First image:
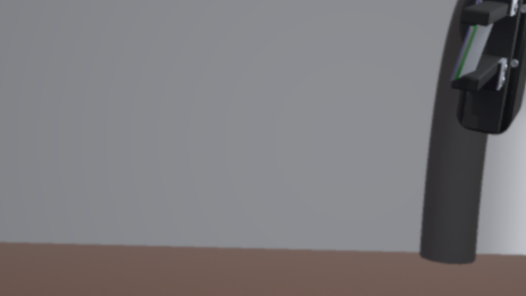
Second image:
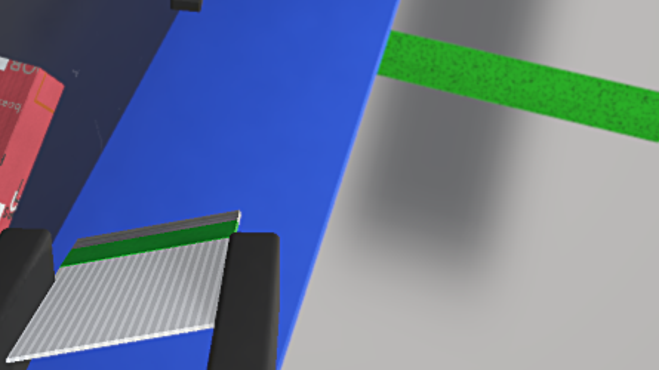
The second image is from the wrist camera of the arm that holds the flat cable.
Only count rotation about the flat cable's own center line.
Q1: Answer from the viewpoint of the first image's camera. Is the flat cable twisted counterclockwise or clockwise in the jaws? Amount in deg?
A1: 12° clockwise
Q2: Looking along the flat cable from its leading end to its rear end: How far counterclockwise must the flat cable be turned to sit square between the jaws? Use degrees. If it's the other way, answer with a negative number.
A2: 12
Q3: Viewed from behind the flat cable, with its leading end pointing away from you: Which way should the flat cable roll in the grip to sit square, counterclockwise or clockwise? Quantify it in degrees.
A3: 12° clockwise
